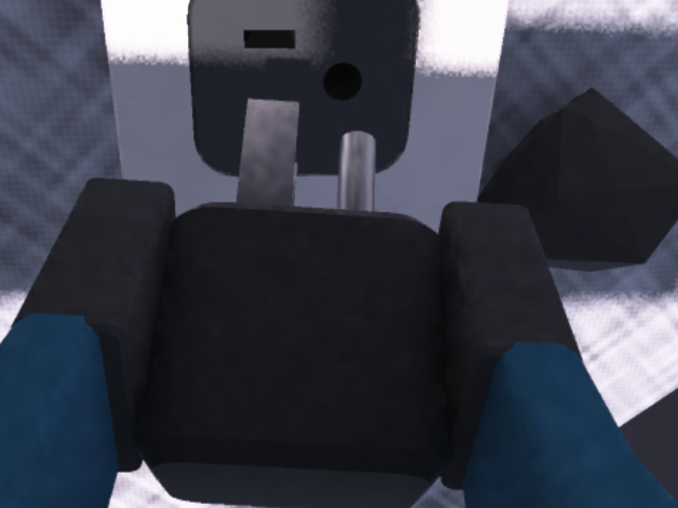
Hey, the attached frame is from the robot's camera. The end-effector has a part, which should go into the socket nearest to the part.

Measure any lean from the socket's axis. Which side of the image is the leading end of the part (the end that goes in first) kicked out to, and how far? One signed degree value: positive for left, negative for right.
-14°

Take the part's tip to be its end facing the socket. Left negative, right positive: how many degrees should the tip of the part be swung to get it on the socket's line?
-14°

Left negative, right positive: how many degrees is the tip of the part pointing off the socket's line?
14°

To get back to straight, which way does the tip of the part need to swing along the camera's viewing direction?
Away from the camera

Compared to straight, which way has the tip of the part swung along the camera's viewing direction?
Toward the camera

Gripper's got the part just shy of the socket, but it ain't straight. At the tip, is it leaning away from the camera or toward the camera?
Toward

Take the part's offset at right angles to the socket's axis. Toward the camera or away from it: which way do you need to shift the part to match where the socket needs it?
Toward

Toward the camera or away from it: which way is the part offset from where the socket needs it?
Away

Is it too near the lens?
No
